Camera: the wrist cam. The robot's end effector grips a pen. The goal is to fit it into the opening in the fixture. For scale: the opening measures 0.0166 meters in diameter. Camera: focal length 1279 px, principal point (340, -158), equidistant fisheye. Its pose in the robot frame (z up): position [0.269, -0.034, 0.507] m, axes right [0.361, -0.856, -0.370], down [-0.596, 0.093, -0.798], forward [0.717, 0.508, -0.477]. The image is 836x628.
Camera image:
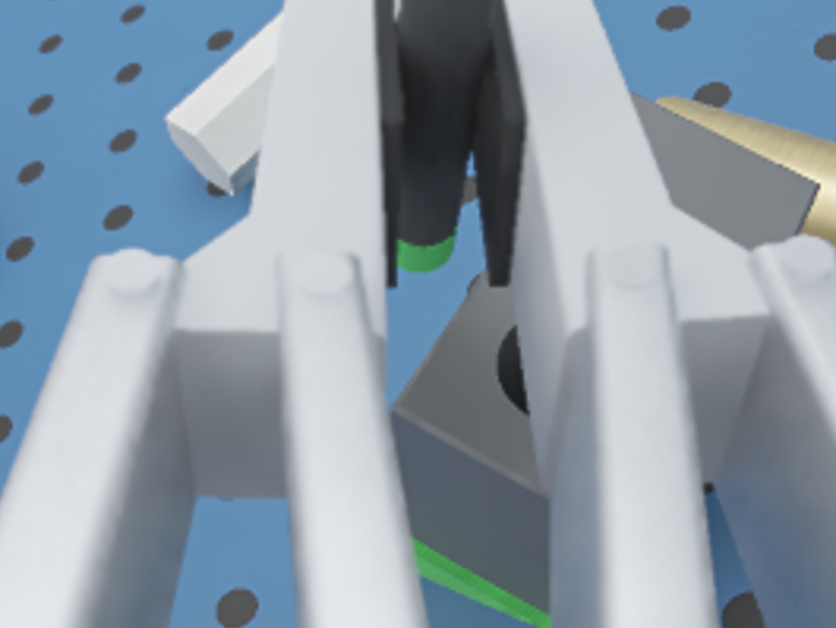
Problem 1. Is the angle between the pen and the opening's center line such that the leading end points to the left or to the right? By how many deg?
0 deg
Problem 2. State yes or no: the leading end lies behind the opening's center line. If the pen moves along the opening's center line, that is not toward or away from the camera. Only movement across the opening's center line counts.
Yes
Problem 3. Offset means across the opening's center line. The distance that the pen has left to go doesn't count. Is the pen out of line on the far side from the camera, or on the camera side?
On the far side from the camera, 12.4 mm.
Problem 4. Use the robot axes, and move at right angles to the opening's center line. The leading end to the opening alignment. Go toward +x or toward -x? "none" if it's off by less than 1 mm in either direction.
-x
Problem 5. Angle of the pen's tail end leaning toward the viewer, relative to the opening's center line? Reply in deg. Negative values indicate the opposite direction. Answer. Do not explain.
0
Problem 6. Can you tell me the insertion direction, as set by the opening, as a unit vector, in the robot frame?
[0.10, 0.43, -0.90]
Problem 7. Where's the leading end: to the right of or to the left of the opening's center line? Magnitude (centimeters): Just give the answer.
Left, 2.23 cm
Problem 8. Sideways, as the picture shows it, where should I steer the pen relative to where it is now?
Further right
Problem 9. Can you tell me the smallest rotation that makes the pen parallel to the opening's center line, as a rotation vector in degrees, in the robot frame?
[0, 0, 0]
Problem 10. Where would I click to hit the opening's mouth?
(558, 365)
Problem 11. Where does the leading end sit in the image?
(418, 244)
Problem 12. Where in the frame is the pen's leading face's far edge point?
(425, 220)
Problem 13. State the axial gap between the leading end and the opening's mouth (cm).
0.12 cm
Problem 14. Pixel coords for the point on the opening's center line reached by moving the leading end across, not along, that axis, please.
(560, 362)
